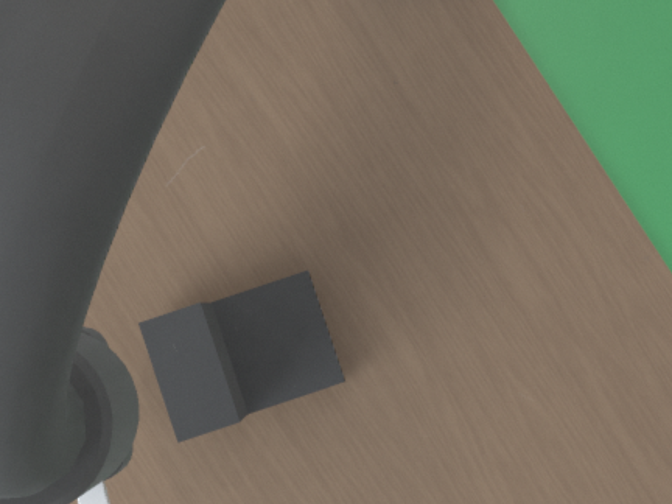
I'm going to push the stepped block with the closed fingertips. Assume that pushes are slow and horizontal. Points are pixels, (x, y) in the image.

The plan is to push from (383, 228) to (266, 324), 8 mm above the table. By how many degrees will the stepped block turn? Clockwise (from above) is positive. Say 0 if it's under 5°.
0
